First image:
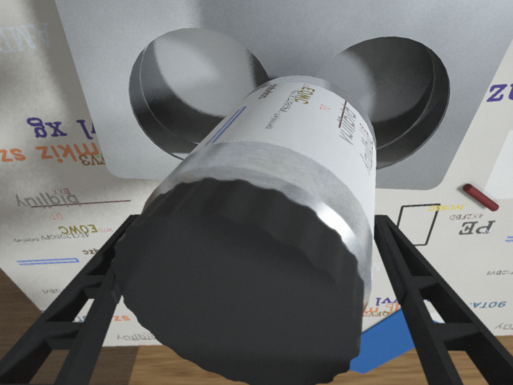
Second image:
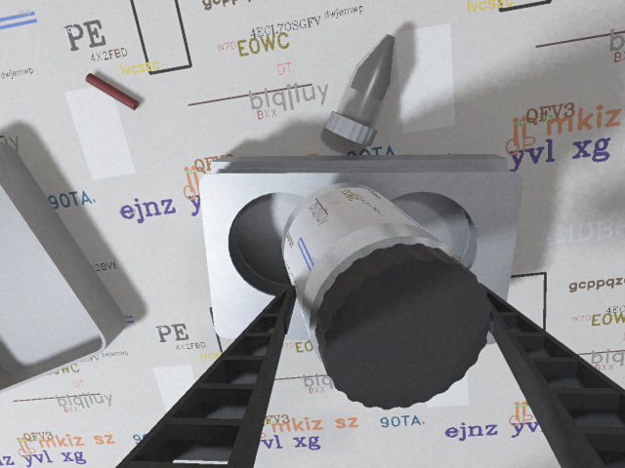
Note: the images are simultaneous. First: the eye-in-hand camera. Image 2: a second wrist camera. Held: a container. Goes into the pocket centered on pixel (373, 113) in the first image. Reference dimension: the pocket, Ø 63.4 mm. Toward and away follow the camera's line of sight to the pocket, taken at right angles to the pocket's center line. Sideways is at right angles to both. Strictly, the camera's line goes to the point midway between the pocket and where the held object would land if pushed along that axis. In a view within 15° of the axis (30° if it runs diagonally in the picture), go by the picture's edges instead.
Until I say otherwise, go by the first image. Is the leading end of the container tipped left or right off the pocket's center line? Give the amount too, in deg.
Right, 12 degrees
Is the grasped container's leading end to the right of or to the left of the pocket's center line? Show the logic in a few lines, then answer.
Leading end at (299,148), pocket at (373,113)
Gap along the axis ≈ 15.8 mm
Pushed straight in, it lands at (296,130)
Its miss has a component of 77.8 px left
Scale that way ≈ 2.31 px/mm
Offset = 77.8 / 2.31 = 33.7 mm
Answer: Left
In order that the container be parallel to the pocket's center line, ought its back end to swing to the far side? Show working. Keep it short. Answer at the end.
Leading end at (299,148)
50 mm back along its center line: (267,220)
If it were straight, that would be at (311,235)
The difference has a component of 21.9 px to the near side
At about 2.38 px/mm, that's 21.9 / 2.38 = 9.2 mm
Its back end leans asin(9.2 / 50) = 11° that way, so its leading end points to the far side
Answer: Yes
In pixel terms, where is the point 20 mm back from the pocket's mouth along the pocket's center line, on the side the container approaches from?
(385,136)
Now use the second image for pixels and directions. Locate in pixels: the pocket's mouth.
(282,247)
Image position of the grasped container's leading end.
(340,239)
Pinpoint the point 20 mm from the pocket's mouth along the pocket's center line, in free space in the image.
(277,260)
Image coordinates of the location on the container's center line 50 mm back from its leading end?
(373,287)
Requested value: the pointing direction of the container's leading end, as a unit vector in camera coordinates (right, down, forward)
[-0.20, -0.37, 0.91]
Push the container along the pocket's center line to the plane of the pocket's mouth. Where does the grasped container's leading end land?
(340,230)
